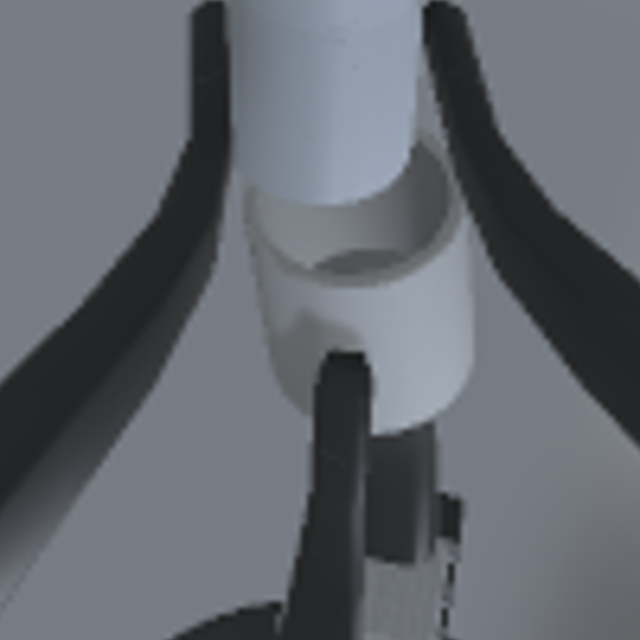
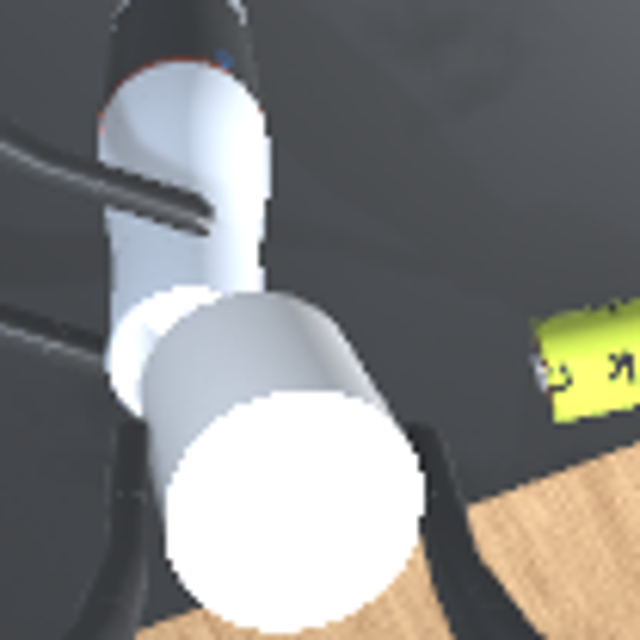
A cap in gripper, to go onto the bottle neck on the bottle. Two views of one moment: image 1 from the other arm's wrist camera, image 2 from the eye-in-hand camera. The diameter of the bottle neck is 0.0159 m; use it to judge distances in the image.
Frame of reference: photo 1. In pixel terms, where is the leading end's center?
(353, 195)
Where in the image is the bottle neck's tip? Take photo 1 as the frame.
(317, 140)
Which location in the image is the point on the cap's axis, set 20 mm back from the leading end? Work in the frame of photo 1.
(370, 332)
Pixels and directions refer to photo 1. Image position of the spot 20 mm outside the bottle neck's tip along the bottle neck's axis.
(309, 305)
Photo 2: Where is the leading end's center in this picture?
(248, 396)
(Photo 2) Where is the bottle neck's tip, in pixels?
(189, 363)
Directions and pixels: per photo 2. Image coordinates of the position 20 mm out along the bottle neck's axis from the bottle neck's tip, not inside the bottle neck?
(193, 482)
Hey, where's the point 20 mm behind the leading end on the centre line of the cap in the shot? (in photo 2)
(291, 503)
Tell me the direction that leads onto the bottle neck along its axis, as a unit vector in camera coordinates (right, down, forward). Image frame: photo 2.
[-0.03, -0.40, 0.92]
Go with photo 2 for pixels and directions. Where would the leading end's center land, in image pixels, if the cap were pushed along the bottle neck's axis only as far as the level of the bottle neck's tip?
(242, 340)
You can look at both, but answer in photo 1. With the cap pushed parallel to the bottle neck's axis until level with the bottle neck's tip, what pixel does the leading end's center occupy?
(359, 107)
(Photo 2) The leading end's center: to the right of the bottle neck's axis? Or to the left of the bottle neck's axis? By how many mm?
right, 5.3 mm
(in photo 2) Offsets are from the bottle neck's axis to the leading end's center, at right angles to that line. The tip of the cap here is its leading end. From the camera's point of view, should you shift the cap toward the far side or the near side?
The far side
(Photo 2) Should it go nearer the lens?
No
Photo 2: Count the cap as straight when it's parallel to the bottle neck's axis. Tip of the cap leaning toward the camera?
No
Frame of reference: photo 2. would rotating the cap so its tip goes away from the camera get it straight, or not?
no
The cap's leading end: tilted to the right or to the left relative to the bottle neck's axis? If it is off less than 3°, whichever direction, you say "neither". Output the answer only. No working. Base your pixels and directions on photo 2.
left
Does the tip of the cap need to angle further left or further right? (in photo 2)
Further right
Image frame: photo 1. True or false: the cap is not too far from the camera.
False
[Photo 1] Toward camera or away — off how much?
4.6 mm away from the camera.
